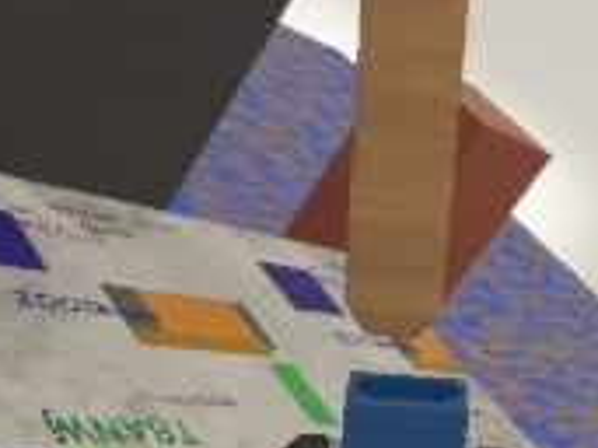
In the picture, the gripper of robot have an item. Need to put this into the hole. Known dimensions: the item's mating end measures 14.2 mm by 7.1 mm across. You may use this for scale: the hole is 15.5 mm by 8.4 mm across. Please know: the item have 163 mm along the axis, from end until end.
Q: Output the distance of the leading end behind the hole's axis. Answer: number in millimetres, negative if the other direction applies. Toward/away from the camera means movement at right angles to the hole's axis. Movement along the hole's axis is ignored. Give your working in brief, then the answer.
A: Leading end at (390, 332), hole at (408, 388)
Gap along the axis ≈ 8.7 mm
Pushed straight in, it lands at (387, 386)
Its miss has a component of 0.3 px away from the viewer
Scale that way ≈ 2.67 px/mm
Offset = 0.3 / 2.67 = 0.1 mm
Answer: +0.1
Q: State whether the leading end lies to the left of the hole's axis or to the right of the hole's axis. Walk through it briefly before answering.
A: Leading end at (390, 332), hole at (408, 388)
Gap along the axis ≈ 8.7 mm
Pushed straight in, it lands at (387, 386)
Its miss has a component of 21.3 px to the left
Scale that way ≈ 6.66 px/mm
Offset = 21.3 / 6.66 = 3.2 mm
Answer: Left
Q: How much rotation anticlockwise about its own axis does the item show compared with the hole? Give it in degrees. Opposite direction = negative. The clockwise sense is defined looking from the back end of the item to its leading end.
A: -5
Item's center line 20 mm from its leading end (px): (400, 198)
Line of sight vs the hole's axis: 66 deg
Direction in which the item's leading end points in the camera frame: [-0.08, 0.93, 0.36]
